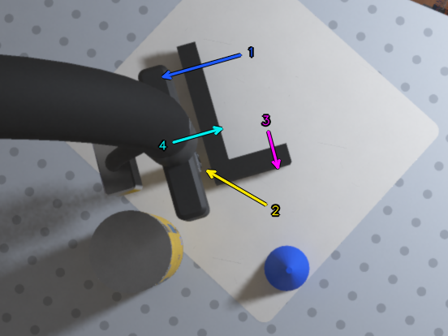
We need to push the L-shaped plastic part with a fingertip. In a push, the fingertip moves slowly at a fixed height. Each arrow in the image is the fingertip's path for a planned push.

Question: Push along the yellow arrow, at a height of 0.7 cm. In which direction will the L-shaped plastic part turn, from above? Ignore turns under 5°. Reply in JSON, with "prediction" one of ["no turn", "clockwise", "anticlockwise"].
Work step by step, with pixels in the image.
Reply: The push goes from [265, 204] to [207, 171].
In the image, it goes mostly left.
The center of mass is at [221, 128].
The push's line passes below the center of mass.
Pushing left, below the center of mass, turns it clockwise.
Answer: {"prediction": "clockwise"}
